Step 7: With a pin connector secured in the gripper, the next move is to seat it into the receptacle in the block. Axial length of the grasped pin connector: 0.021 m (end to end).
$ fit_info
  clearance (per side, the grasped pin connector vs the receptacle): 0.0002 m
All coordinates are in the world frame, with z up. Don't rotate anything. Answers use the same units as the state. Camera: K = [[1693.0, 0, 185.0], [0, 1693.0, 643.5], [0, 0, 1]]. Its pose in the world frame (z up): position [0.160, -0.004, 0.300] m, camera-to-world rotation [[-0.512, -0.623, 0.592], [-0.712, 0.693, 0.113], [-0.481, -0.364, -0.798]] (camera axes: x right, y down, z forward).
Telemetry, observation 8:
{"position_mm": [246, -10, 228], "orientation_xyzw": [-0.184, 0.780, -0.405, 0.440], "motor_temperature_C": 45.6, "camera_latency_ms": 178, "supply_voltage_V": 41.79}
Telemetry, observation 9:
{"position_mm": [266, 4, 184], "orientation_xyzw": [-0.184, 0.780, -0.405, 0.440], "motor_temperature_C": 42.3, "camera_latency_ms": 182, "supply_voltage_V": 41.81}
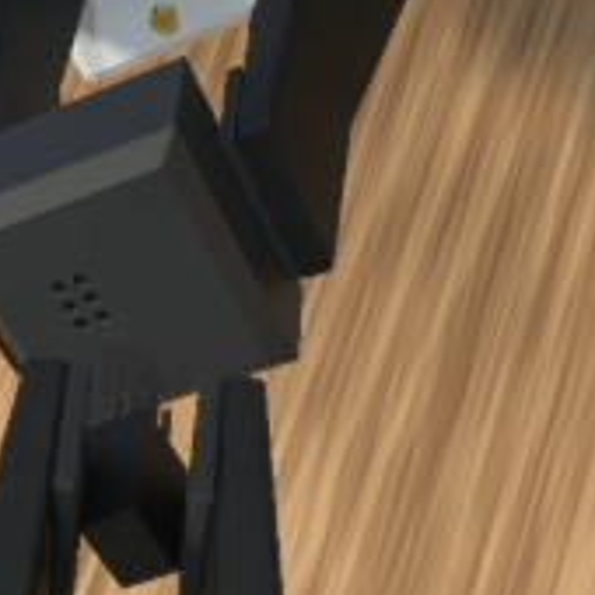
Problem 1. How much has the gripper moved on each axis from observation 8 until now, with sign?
[20, 14, -44]
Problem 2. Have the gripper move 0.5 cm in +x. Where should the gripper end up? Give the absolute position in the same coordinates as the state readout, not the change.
[271, 4, 184]
